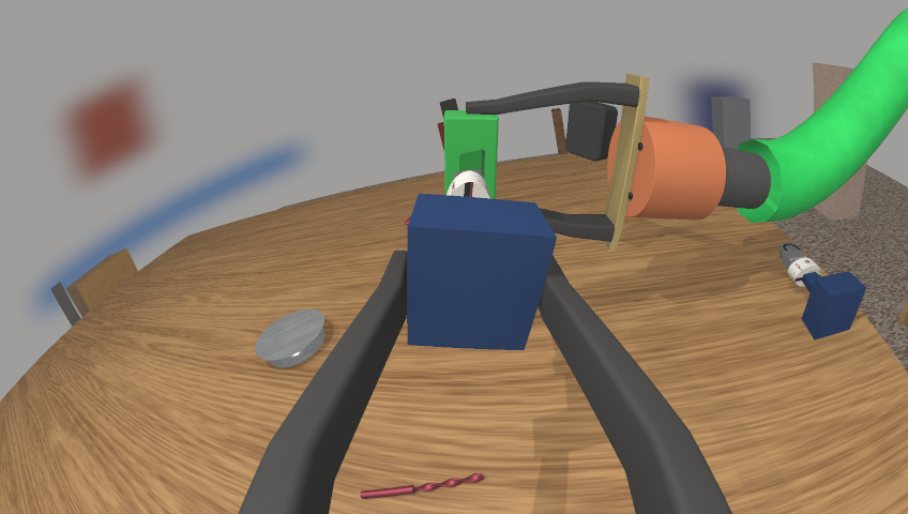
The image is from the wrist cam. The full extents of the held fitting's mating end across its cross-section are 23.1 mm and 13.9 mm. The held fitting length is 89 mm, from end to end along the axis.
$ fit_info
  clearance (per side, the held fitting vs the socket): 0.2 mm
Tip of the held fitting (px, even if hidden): [465, 188]
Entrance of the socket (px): [471, 169]
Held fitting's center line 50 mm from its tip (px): [469, 235]
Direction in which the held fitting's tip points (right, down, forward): [0.00, -0.55, 0.84]
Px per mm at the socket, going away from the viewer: 1.7
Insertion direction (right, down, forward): [0.00, -0.55, 0.84]
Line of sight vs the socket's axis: 19°
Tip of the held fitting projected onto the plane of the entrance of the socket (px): [464, 177]

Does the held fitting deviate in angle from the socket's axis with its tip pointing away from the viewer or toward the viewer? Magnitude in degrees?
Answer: 0°

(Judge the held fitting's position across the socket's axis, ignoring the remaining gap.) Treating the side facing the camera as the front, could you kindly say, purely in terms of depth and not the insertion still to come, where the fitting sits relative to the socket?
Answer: Behind it

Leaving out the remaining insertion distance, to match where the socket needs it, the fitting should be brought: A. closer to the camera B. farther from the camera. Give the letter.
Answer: A

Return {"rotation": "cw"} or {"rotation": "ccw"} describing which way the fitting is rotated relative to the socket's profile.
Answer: {"rotation": "cw"}

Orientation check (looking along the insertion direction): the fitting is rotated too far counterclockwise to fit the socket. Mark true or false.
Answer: False
